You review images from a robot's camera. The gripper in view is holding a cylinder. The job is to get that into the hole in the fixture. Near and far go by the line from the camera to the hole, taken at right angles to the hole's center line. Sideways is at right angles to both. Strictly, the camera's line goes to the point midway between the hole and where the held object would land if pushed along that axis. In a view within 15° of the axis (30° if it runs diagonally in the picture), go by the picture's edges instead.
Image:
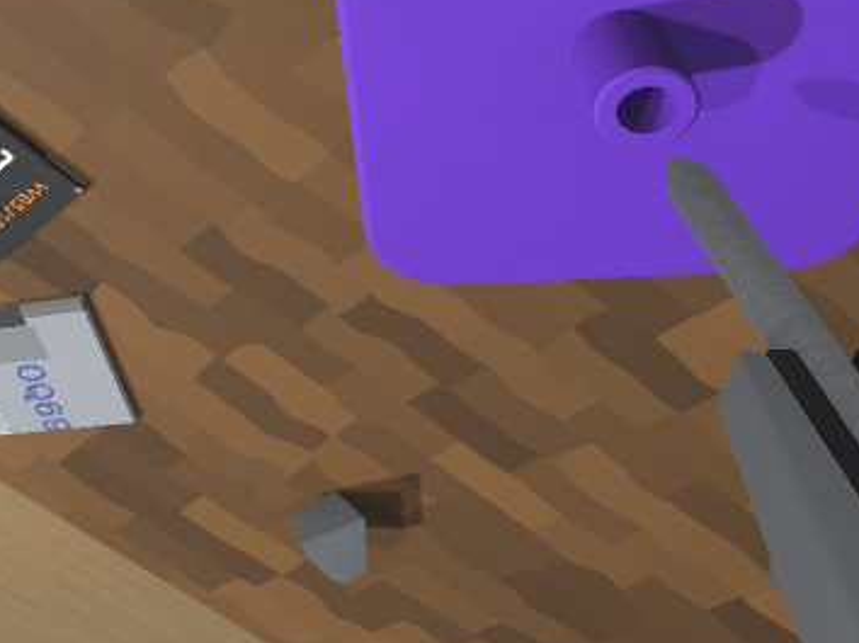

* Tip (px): [676, 163]
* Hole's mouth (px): [647, 110]
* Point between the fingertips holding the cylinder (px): [810, 372]
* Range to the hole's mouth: 12.7 cm
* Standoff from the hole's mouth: 10.7 mm
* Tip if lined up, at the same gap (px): [674, 174]
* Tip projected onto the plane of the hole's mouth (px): [649, 99]
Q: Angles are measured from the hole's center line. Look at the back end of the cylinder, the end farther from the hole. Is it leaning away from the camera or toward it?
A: Away
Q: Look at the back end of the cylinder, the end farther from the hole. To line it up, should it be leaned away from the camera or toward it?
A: Toward it
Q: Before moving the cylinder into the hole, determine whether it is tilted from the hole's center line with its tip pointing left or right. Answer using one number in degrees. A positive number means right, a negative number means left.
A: -8
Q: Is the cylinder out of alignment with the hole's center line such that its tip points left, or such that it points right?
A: Left
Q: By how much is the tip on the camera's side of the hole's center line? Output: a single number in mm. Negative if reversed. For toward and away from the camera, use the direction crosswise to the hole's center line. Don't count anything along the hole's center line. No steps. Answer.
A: 1.2
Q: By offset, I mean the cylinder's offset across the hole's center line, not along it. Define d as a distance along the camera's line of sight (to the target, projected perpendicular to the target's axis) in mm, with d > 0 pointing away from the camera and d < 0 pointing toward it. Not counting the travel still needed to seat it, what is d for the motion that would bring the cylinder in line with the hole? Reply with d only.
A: 1.2
